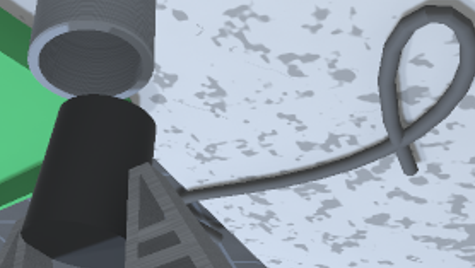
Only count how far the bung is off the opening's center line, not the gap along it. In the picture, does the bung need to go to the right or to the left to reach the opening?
It needs to go to the left.
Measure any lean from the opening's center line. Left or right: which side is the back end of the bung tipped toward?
Left
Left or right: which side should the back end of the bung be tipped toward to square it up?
Right
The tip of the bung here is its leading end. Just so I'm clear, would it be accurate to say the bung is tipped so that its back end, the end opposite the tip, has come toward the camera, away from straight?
No
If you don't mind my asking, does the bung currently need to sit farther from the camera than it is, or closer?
closer
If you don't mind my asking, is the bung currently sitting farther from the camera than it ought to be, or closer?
farther
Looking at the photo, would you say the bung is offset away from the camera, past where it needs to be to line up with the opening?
Yes
